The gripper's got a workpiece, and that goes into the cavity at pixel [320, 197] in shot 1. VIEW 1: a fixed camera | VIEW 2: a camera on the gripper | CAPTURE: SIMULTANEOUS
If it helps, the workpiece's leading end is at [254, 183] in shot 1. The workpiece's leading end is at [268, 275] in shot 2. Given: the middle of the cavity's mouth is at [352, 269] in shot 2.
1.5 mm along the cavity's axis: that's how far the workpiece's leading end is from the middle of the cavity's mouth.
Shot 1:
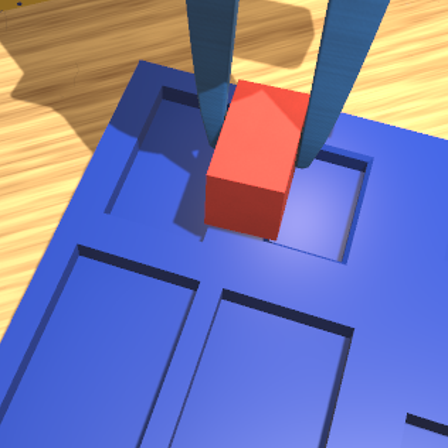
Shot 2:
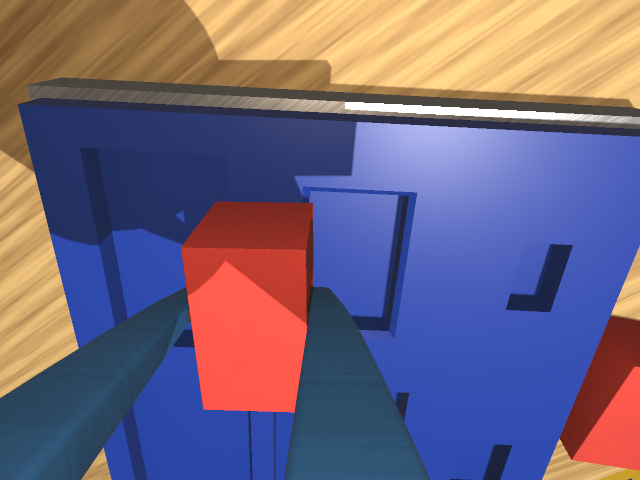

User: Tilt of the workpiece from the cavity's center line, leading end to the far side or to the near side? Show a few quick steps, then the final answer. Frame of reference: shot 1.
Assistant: If it were straight, the workpiece would be seen about 34° from end-on
It's seen about 37° from end-on
Its back end leans 37 - 34 = 3° to the far side, so its leading end points to the near side
=> Near side
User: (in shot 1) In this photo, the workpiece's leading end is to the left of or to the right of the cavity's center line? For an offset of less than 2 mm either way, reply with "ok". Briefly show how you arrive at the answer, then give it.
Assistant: Leading end at [254, 183], cavity at [320, 197]
Gap along the axis ≈ 1.5 mm
Pushed straight in, it lands at [254, 185]
Its miss has a component of 67.0 px left
Scale that way ≈ 2.33 px/mm
Offset = 67.0 / 2.33 = 28.8 mm
=> Left
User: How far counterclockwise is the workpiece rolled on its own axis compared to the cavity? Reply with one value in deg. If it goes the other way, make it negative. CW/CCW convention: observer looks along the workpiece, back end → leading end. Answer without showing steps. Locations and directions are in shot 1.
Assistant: 3
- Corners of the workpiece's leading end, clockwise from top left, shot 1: [234, 131], [301, 145], [276, 241], [204, 224]
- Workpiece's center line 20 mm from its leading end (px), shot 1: [257, 155]
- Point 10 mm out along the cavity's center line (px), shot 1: [323, 184]
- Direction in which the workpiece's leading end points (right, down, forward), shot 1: [0.00, 0.60, 0.80]
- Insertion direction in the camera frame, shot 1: [-0.01, 0.57, 0.82]
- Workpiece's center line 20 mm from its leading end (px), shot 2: [258, 307]
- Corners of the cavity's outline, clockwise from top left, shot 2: [309, 192], [410, 198], [389, 334], [303, 330]
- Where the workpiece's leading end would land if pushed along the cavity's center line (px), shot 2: [268, 273]
